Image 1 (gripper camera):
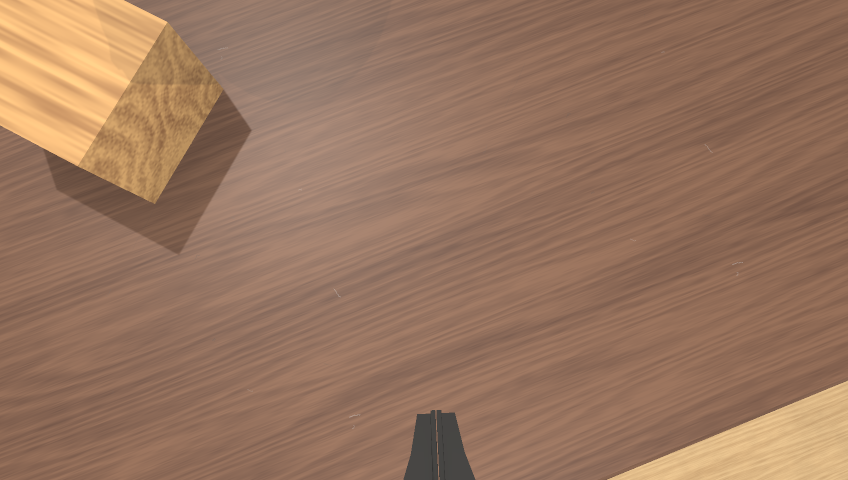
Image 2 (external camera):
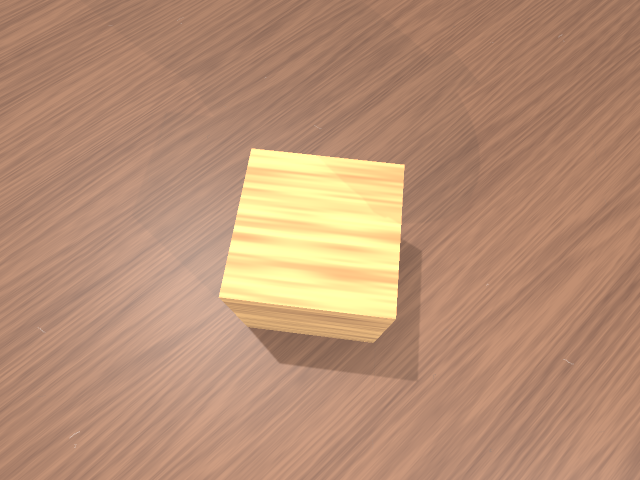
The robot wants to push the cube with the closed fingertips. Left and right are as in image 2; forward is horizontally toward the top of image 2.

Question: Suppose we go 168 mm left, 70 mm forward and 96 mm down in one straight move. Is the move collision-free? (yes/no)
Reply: no
